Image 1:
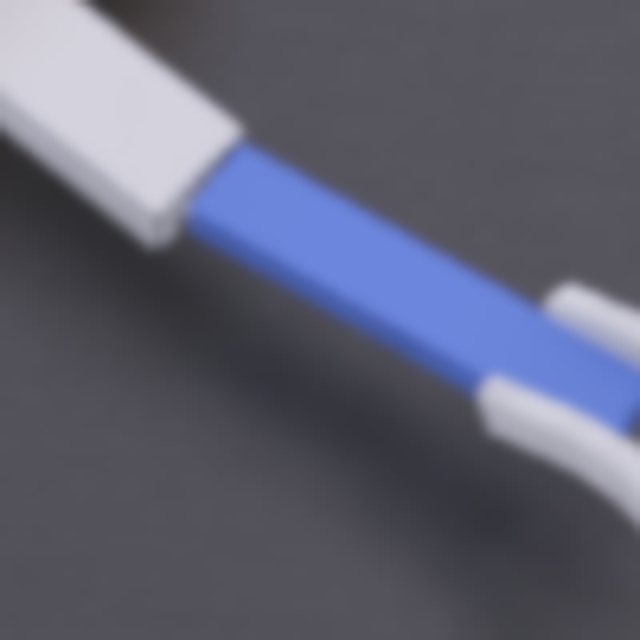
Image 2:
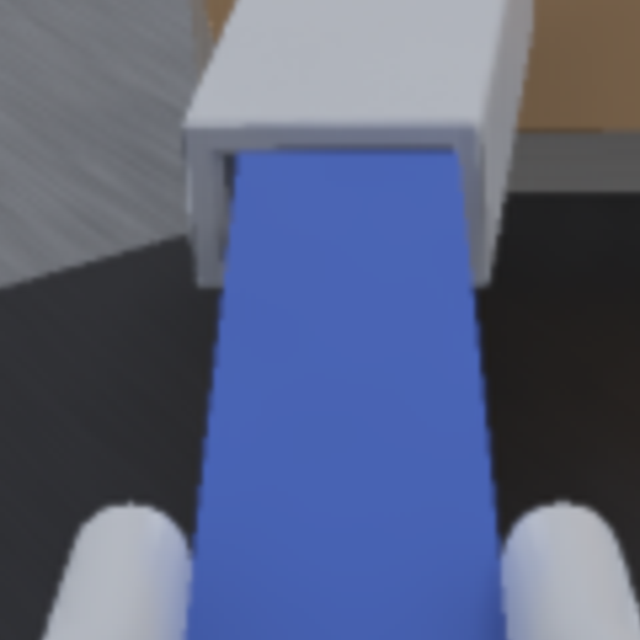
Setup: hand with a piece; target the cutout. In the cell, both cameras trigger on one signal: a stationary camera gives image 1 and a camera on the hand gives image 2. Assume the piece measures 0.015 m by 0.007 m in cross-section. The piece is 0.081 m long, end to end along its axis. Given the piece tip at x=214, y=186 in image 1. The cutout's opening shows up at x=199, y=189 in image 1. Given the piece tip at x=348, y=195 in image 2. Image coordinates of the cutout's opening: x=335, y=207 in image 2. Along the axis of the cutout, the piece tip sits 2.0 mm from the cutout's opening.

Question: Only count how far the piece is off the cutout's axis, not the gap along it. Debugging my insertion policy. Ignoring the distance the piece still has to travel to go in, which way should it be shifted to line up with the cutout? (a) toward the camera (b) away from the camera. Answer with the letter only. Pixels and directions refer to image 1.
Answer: b
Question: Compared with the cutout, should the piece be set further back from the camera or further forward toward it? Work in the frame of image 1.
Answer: Further back
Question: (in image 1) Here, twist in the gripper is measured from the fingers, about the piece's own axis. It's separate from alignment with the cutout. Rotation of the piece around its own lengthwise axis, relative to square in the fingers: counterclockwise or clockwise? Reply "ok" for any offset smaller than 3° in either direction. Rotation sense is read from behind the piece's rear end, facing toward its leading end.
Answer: ok
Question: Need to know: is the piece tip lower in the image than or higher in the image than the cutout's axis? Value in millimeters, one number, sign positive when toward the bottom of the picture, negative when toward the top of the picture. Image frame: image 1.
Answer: -2
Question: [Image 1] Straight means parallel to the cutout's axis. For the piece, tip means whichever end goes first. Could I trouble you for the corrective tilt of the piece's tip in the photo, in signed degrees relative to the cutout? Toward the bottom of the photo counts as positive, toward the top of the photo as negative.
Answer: -8°
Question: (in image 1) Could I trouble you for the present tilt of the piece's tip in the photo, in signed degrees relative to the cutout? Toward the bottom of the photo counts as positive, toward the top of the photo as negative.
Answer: +8°
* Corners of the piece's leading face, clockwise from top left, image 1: x=238, y=147, x=239, y=166, x=190, y=225, x=188, y=205
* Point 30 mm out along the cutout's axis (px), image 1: x=336, y=297
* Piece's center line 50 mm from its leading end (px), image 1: x=468, y=330
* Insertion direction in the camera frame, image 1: [-0.77, -0.56, 0.29]
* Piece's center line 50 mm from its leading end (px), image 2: x=347, y=540
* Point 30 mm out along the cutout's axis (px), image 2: x=271, y=418
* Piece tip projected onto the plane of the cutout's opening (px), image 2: x=352, y=183
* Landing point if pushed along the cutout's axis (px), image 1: x=205, y=179
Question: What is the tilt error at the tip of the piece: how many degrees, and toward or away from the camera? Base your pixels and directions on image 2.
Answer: 6° away from the camera
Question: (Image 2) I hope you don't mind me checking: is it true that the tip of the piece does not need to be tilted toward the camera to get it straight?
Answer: No
